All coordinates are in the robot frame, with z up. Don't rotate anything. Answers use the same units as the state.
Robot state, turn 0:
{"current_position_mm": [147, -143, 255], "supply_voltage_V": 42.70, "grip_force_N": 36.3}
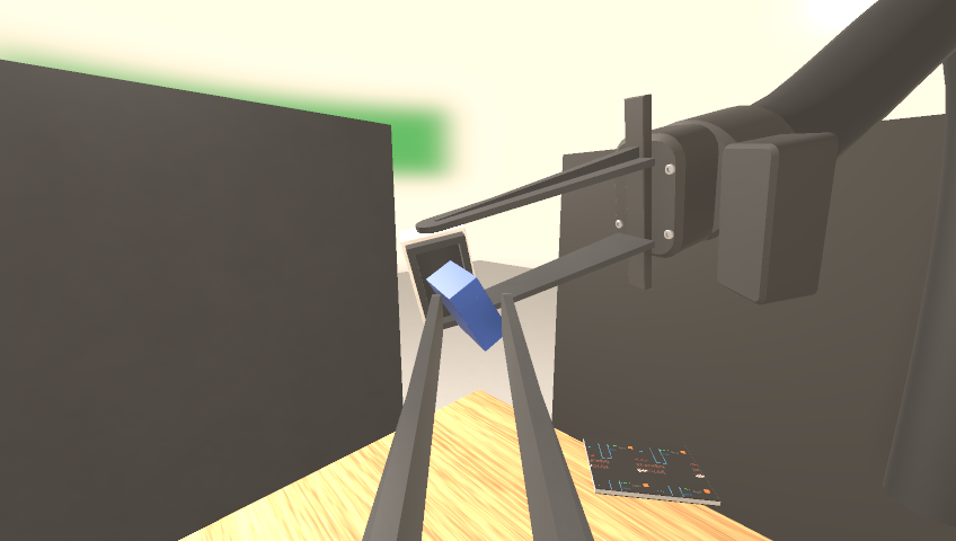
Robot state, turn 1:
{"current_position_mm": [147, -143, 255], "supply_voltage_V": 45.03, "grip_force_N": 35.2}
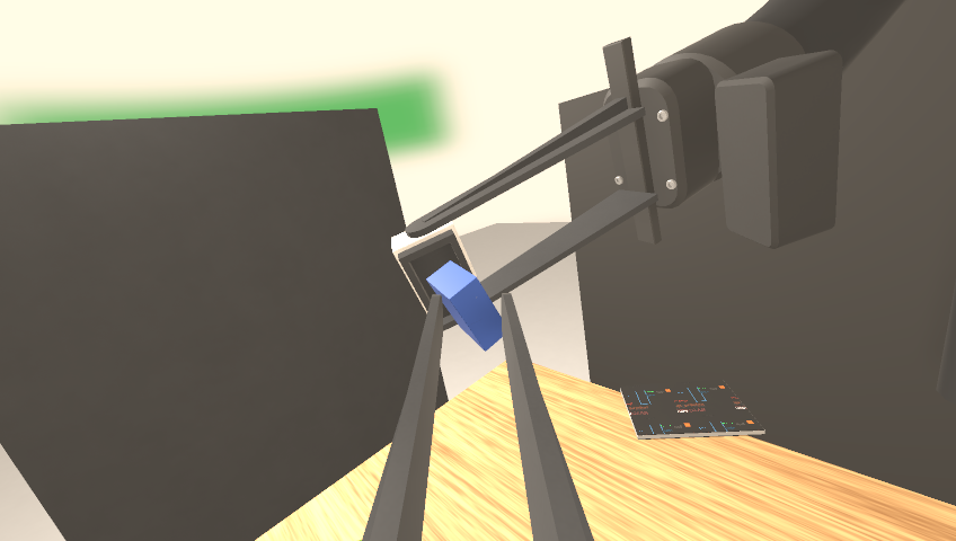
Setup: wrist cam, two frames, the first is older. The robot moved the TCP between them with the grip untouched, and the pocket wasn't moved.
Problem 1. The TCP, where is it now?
[147, -143, 255]
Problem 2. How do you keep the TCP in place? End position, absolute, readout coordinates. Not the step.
[147, -143, 255]
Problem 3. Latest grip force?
35.2 N
